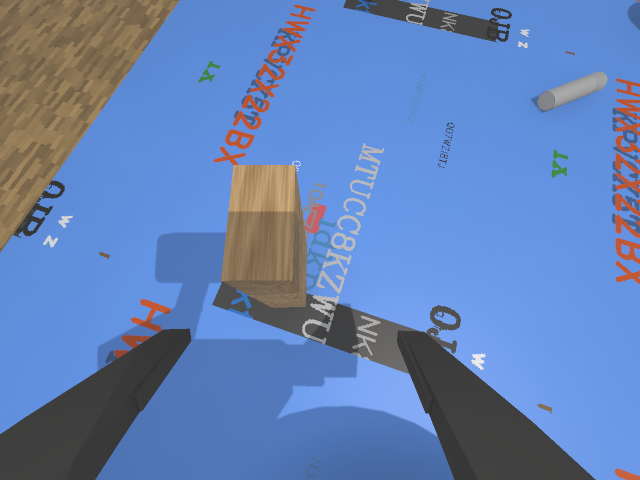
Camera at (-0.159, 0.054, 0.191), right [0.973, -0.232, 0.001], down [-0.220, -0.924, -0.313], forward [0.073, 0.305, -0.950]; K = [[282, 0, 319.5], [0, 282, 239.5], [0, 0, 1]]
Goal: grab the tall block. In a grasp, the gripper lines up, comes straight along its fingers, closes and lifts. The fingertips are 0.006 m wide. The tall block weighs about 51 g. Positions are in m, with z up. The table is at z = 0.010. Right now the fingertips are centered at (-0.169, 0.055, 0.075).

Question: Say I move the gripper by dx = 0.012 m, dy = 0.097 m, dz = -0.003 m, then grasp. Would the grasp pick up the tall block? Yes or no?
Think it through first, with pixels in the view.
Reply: Open fingertips: (199, 131) and (357, 132)
Their height above the table: 0.063 m
Way in: clear.
Between the pads: nothing. They close 0.012 m to the side of it.
Answer: No

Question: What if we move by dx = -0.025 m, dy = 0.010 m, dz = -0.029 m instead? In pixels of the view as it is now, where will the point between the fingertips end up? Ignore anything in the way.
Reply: (244, 325)

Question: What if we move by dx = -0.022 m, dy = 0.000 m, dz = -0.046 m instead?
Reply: (261, 344)

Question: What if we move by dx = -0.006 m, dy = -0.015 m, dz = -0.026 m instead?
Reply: (293, 370)
